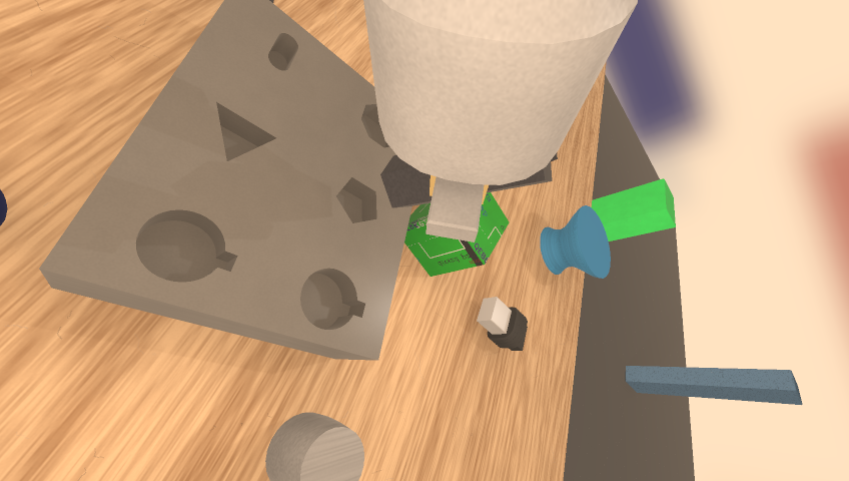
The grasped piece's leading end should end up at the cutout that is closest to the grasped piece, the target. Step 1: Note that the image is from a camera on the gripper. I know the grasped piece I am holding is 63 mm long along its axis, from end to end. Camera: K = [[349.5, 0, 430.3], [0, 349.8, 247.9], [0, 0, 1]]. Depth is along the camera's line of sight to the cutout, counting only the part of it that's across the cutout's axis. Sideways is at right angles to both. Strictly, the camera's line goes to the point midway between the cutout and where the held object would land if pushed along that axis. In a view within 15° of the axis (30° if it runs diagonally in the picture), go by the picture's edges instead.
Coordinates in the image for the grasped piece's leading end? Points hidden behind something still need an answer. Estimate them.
[397, 184]
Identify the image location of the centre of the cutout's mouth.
[359, 201]
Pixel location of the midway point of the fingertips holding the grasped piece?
[458, 178]
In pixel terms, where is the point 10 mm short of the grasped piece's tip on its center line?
[417, 180]
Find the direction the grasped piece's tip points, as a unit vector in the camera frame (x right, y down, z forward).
[-0.87, 0.09, 0.48]
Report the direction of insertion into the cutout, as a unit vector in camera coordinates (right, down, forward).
[-0.68, 0.21, 0.70]
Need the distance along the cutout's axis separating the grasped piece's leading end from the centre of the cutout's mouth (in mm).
32.8
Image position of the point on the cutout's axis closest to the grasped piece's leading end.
[398, 179]
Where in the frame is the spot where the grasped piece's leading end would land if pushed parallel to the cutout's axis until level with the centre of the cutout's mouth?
[358, 206]
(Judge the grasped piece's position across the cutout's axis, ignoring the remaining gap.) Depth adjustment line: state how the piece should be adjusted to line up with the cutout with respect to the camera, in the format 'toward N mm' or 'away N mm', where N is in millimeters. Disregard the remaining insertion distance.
away 2.1 mm
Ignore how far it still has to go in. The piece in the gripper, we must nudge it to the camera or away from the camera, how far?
Away from the camera, 2.1 mm.
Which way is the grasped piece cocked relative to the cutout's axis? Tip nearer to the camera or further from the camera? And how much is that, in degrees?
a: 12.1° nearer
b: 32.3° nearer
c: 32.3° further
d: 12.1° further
a
